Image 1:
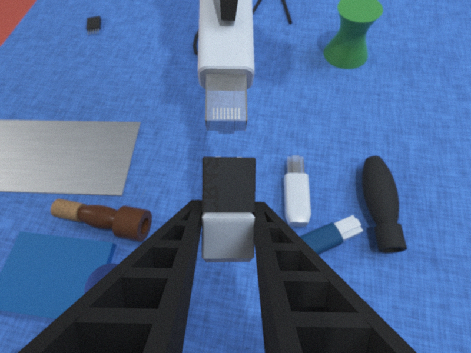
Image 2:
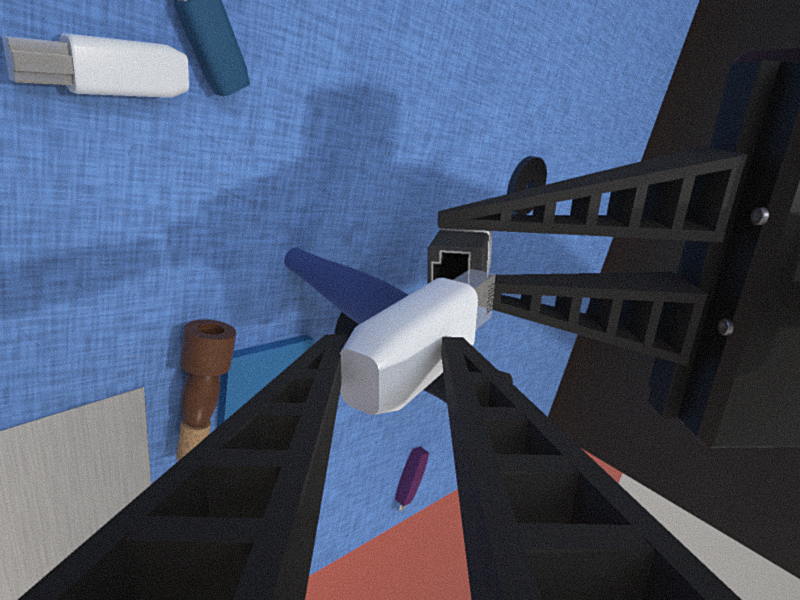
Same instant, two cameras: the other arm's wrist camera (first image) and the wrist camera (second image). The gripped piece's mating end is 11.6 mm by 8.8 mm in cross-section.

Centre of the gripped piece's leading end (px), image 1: (226, 126)
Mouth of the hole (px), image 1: (228, 157)
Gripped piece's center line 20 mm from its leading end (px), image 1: (226, 66)
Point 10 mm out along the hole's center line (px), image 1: (228, 125)
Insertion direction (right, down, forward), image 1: [-0.01, 1.00, 0.05]
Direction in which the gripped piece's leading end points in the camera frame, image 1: [0.01, 0.96, -0.29]
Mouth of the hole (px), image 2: (454, 274)
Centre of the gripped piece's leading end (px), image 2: (481, 292)
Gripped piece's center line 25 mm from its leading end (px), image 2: (431, 329)
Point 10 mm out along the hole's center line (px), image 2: (448, 287)
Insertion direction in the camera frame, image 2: [0.24, -0.37, 0.90]
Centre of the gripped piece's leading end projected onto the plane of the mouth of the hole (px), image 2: (485, 280)
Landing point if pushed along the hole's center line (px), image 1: (225, 157)

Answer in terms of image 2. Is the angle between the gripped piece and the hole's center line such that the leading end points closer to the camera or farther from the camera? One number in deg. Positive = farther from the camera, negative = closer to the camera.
-6

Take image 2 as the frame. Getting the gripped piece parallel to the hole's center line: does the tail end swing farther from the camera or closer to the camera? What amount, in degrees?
6° closer

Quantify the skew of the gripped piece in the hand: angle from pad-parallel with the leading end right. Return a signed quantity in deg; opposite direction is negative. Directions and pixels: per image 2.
34

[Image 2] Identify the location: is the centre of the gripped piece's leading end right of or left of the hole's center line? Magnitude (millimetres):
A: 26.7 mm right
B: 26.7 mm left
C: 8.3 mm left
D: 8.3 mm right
D

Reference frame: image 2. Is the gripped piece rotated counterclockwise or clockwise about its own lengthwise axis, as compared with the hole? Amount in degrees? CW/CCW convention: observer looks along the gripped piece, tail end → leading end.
2° clockwise

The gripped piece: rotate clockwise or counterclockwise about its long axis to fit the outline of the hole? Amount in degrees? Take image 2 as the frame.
2° counterclockwise

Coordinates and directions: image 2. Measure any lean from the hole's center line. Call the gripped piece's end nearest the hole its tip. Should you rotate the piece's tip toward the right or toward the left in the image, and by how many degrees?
Toward the left, 19°

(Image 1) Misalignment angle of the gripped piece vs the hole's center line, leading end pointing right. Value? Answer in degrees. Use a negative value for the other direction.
1

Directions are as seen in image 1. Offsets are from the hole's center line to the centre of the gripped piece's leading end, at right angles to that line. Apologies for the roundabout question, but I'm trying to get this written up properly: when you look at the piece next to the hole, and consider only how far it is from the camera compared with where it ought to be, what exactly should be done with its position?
Move it farther from the camera

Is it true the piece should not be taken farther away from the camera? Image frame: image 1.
No
